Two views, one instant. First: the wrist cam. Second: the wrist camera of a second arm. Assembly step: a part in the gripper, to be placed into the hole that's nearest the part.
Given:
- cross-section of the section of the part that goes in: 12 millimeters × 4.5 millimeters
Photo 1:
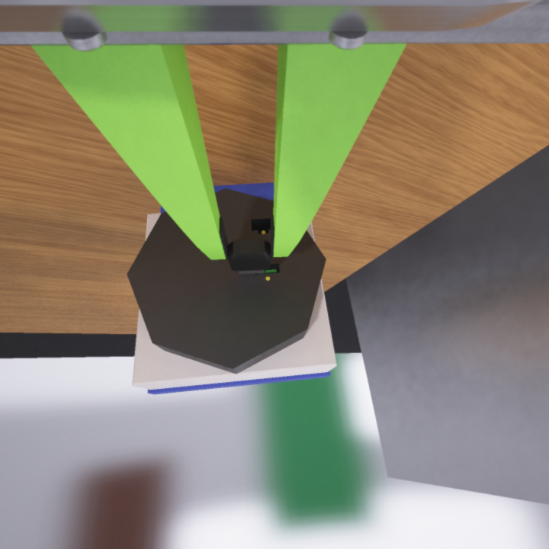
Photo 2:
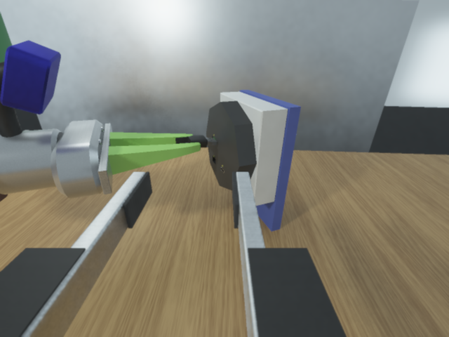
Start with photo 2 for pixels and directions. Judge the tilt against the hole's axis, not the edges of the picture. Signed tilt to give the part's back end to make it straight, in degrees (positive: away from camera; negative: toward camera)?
+2.7°

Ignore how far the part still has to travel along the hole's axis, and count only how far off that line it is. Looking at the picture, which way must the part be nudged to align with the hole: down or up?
Up

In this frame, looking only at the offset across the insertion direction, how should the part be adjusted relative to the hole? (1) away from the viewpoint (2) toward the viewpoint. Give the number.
1

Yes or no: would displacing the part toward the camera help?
No

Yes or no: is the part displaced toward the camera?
Yes

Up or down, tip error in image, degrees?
Down 7.5°
